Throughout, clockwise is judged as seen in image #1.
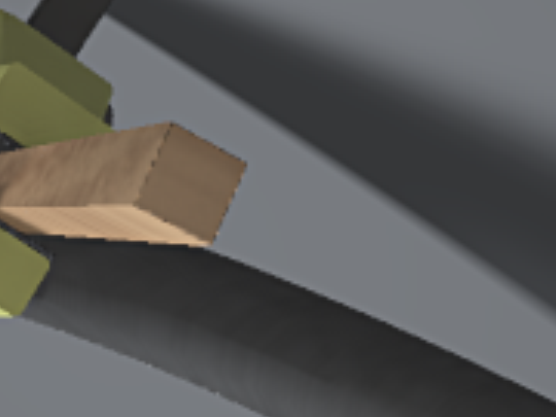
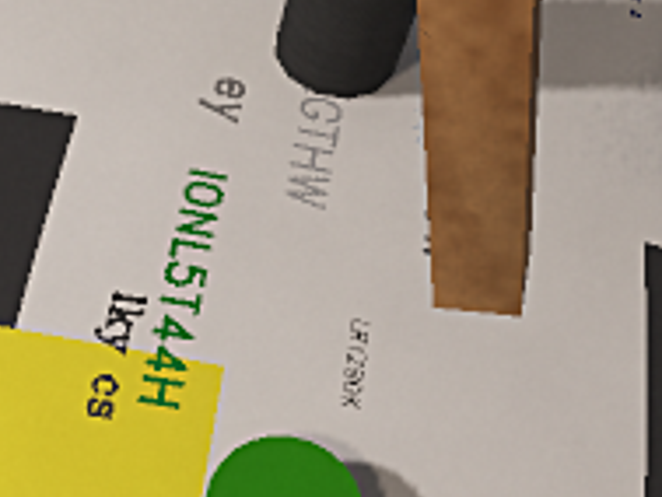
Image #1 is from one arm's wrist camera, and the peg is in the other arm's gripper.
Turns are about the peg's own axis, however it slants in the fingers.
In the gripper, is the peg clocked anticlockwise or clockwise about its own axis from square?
anticlockwise
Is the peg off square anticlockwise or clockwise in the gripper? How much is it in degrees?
anticlockwise, 7°
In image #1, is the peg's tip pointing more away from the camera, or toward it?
toward
